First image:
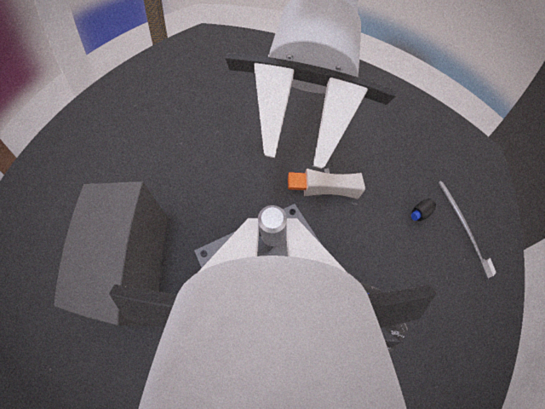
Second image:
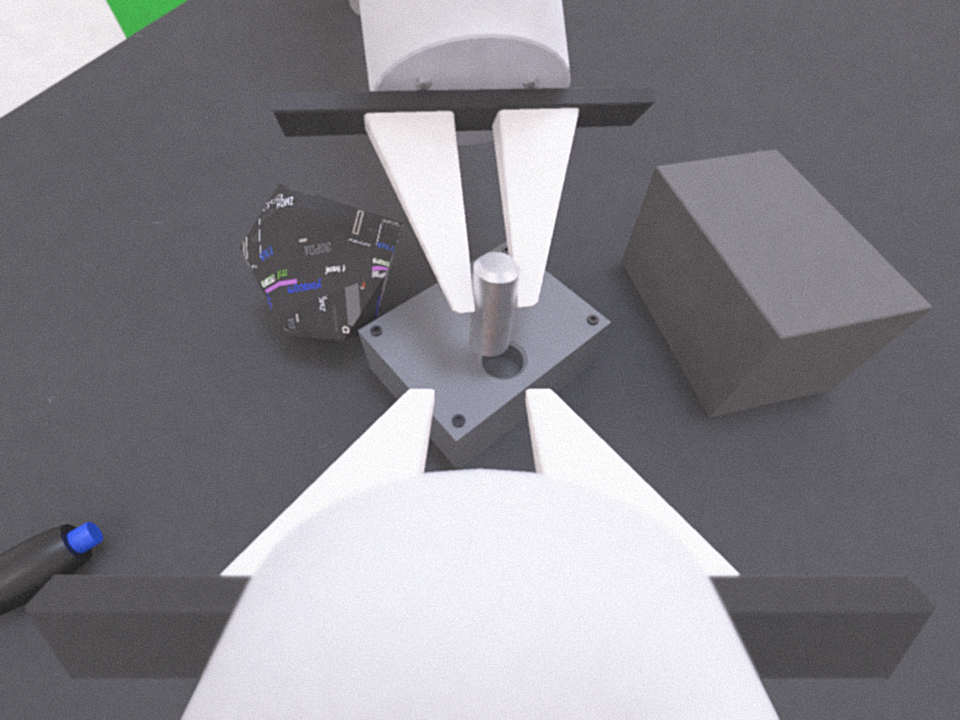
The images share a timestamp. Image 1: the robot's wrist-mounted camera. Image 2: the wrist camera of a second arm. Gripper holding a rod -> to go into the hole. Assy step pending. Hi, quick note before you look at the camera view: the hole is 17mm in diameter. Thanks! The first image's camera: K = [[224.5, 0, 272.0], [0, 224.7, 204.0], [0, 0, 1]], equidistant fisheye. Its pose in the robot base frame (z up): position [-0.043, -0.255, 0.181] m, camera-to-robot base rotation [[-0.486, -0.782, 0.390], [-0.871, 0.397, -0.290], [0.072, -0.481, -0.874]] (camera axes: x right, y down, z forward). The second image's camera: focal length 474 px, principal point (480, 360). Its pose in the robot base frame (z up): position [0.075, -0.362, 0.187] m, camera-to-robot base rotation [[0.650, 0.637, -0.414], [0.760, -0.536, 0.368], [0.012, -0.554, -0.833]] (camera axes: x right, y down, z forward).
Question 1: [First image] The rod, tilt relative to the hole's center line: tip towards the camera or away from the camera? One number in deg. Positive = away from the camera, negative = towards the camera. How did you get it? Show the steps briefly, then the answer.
If it were straight, the rod would be seen about 21° from end-on
It's seen about 14° from end-on
Its top leans 21 - 14 = 7° towards the camera, so its tip points away from the camera
Answer: 7

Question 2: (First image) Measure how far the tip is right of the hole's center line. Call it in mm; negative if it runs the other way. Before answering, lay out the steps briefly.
Tip at (272, 236), hole at (262, 241)
Gap along the axis ≈ 11.0 mm
Pushed straight in, it lands at (271, 241)
Its miss has a component of 8.6 px right
Scale that way ≈ 1.4 px/mm
Offset = 8.6 / 1.4 = 6.1 mm
Answer: 6.1

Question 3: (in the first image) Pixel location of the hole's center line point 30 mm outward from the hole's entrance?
(264, 224)

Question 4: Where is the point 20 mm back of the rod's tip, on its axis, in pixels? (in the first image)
(272, 227)

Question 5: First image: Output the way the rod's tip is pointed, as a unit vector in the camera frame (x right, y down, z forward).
[0.01, 0.38, 0.93]

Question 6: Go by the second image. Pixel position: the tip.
(488, 345)

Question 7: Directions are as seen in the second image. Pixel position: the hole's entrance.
(502, 358)

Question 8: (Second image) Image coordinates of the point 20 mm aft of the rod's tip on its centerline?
(492, 305)

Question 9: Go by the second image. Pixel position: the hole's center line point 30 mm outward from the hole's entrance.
(507, 310)

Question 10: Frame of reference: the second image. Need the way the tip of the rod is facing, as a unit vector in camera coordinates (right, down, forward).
[-0.06, 0.66, 0.75]

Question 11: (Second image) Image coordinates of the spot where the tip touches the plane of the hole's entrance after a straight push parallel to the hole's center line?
(487, 361)

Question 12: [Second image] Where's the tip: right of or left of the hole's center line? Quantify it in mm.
5.9 mm left

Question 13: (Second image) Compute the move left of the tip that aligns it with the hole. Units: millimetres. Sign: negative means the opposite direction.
-5.9

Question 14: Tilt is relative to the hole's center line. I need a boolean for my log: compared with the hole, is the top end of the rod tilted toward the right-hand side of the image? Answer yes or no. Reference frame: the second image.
yes

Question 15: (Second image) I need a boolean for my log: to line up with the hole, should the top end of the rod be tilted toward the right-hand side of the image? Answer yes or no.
no
